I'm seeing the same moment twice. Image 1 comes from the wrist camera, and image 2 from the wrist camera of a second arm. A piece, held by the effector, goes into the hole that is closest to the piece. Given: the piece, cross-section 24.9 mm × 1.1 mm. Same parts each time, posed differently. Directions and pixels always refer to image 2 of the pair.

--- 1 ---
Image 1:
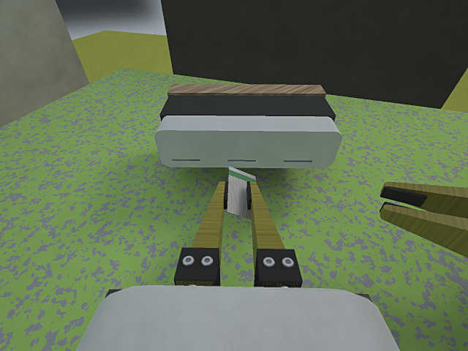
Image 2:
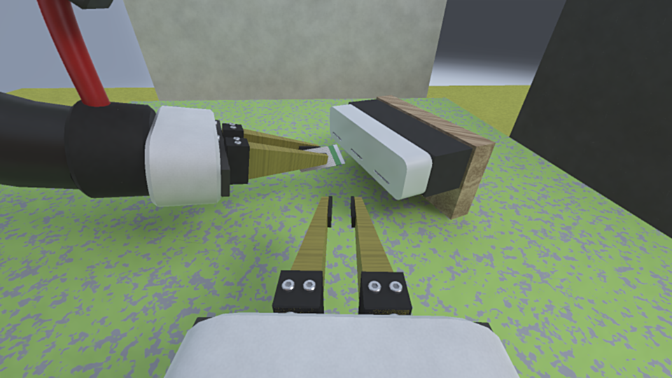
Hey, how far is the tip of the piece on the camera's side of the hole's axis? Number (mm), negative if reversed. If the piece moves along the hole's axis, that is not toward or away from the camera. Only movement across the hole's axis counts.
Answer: 2
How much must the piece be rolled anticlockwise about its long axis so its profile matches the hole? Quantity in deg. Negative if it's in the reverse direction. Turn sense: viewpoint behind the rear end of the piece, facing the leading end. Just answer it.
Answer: 27
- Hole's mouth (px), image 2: (356, 153)
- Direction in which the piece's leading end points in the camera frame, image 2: [0.92, -0.21, 0.34]
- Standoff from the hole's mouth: 19 mm

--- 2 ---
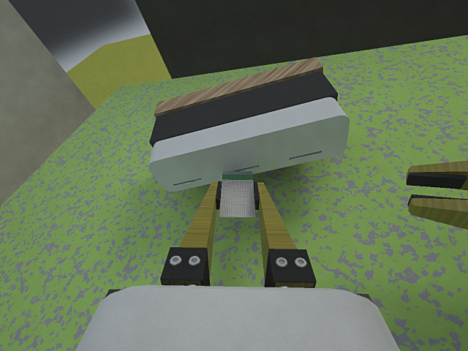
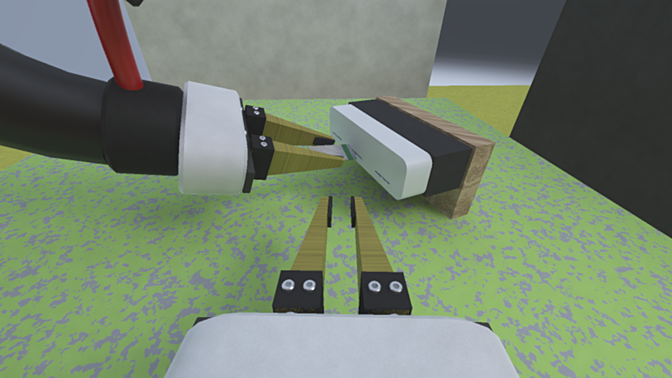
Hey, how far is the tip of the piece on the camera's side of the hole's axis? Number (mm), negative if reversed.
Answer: -5
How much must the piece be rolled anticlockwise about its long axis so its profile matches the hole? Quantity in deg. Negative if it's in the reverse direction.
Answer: 15
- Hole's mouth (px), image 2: (356, 153)
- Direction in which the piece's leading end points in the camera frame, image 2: [0.93, -0.10, 0.35]
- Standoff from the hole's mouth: 1 mm

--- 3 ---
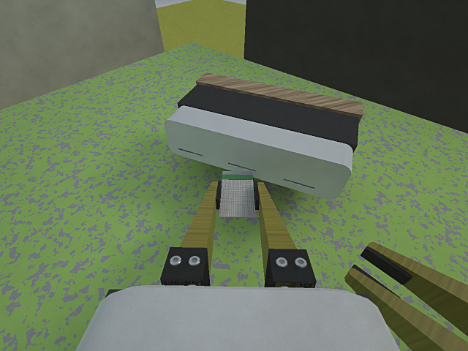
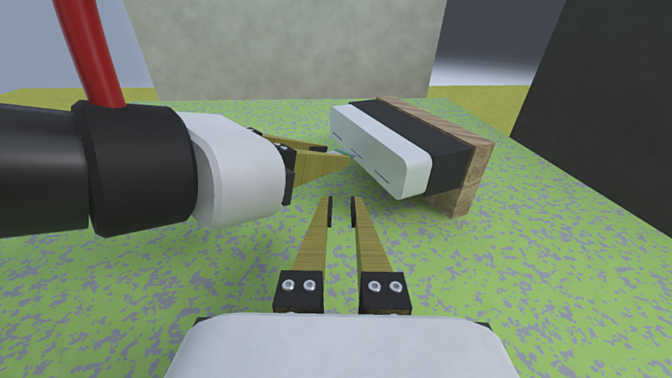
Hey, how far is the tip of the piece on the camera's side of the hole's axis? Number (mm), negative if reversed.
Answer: 2
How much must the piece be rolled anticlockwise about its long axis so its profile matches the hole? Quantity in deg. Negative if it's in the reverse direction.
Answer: -2
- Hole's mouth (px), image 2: (356, 153)
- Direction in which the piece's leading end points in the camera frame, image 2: [0.71, -0.32, 0.63]
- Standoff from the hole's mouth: 10 mm

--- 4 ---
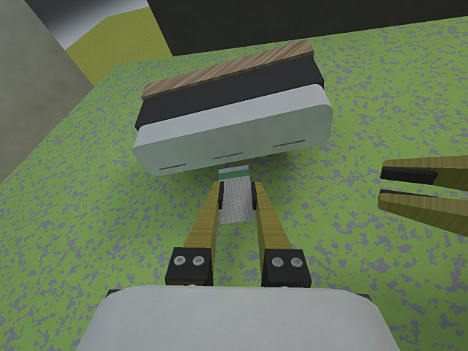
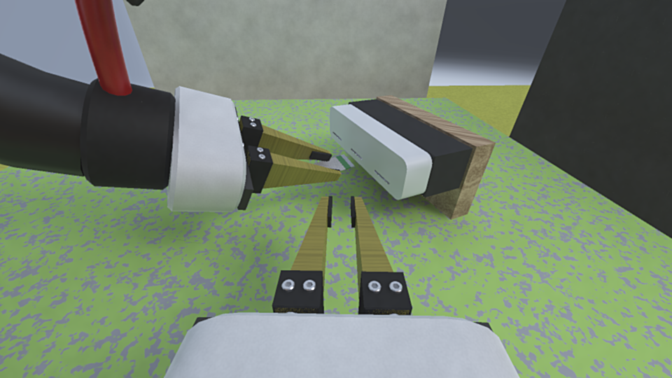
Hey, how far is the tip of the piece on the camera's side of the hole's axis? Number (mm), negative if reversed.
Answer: 1
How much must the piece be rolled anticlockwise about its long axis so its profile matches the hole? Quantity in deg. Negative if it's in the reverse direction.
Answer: 4
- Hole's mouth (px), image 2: (356, 153)
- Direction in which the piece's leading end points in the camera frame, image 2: [0.91, -0.31, 0.27]
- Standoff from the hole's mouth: 10 mm
